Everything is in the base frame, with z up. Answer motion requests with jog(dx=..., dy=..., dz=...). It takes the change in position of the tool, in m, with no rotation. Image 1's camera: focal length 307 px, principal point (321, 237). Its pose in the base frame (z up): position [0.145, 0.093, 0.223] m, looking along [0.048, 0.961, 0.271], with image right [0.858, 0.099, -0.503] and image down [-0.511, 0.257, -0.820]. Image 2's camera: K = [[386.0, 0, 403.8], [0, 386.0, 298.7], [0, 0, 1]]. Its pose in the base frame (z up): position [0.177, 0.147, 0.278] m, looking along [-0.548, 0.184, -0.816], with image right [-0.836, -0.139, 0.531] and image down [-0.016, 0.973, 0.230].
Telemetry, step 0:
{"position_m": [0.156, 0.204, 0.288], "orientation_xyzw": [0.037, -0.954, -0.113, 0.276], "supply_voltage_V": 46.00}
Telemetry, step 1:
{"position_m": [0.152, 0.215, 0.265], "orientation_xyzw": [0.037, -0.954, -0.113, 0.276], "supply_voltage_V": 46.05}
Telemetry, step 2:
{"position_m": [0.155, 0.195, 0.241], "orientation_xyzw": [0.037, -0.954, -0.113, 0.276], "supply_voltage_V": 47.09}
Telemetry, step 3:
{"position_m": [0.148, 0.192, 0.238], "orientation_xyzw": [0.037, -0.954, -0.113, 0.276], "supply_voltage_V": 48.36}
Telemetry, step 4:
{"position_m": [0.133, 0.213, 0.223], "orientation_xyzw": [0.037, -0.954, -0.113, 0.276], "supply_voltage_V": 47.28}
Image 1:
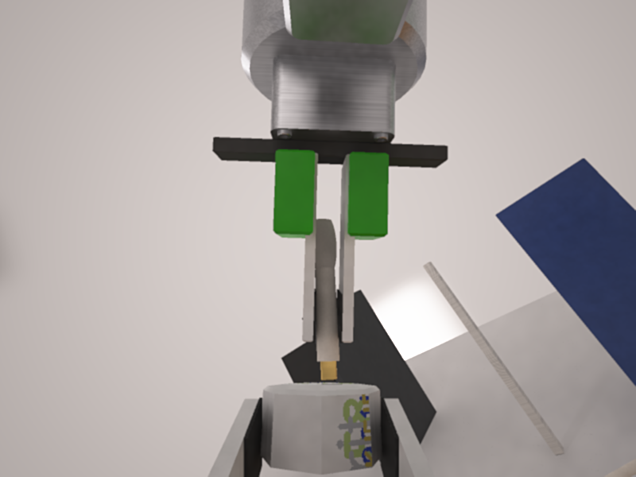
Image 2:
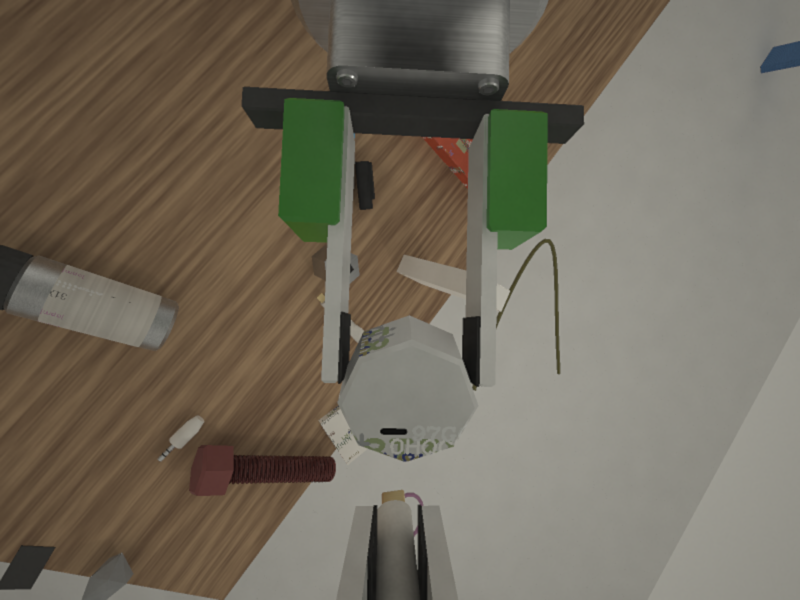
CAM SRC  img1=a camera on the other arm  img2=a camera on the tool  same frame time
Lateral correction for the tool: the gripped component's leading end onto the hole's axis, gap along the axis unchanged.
jog(dx=0.003, dy=-0.017, dz=0.001)
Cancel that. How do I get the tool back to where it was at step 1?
jog(dx=0.019, dy=0.002, dz=0.042)
